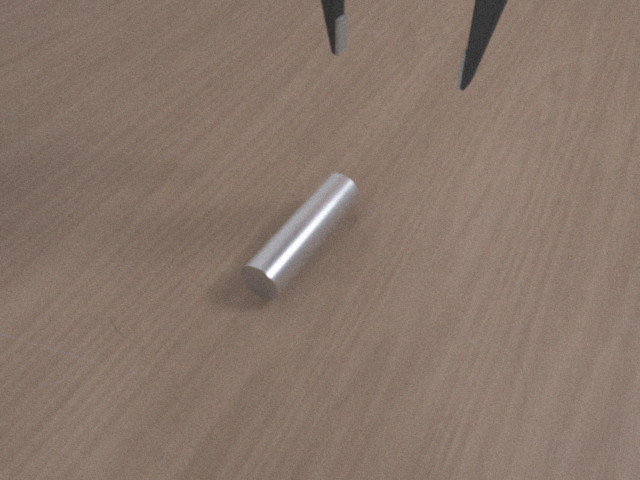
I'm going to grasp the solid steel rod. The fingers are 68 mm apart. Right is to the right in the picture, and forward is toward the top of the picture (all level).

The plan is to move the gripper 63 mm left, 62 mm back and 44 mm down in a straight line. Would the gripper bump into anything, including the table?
No.
